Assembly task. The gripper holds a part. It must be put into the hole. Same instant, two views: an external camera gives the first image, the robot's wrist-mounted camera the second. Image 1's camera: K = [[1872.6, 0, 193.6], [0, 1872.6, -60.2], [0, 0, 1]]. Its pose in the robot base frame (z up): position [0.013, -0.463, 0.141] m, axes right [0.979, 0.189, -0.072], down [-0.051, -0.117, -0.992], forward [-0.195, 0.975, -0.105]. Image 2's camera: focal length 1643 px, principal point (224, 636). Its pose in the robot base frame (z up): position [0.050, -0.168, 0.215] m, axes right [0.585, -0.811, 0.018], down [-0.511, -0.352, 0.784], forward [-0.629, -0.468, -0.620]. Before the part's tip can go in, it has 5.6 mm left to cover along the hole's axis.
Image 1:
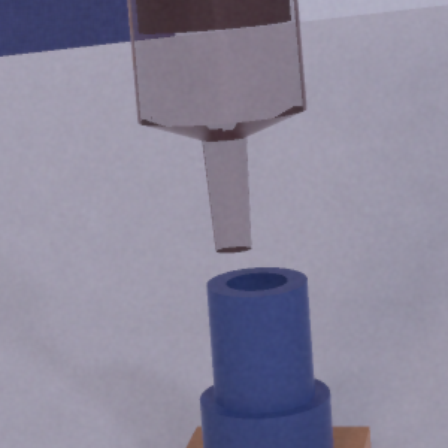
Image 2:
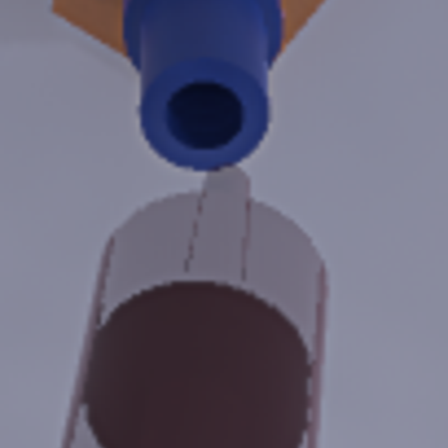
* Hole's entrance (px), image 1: (256, 281)
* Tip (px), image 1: (233, 249)
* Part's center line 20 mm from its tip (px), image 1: (220, 96)
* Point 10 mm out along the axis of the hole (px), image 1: (251, 207)
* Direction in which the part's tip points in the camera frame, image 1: [0.08, 1.00, 0.00]
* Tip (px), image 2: (227, 182)
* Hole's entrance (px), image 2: (204, 116)
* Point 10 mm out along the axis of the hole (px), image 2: (205, 175)
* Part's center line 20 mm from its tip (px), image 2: (210, 306)
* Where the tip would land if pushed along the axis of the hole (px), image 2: (226, 150)
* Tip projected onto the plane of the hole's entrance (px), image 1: (236, 291)

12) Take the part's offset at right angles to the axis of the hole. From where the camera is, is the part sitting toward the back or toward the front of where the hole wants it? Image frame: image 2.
back

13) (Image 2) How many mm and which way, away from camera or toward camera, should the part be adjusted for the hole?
4.1 mm toward the camera.

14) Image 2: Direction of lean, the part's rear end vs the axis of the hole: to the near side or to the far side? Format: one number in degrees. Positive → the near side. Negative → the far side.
+2

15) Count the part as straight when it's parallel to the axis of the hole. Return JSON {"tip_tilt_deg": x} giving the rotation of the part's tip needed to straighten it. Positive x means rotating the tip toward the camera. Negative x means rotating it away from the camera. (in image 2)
{"tip_tilt_deg": 2}

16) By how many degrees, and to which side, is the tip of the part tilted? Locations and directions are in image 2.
6° to the right

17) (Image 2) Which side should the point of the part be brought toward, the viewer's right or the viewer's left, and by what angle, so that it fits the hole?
The viewer's left, 6°

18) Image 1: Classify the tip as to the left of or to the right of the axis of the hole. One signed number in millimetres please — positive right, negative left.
-2.7

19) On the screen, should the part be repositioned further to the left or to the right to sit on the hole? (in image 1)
It should be repositioned further to the right.
